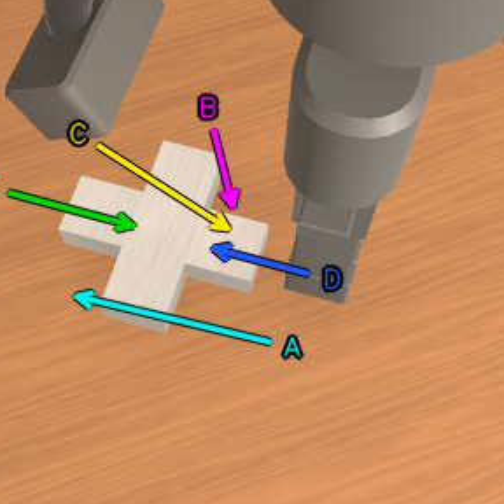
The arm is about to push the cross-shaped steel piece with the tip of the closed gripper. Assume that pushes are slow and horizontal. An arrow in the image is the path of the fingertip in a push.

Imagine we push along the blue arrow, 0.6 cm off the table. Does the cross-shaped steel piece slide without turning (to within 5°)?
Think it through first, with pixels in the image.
The push goes from (307, 273) to (214, 248).
In the image, it goes mostly left.
The center of mass is at (164, 234).
The push's line passes through the center of mass.
Pushing left, through the center of mass, slides it with almost no turn.
Answer: Yes
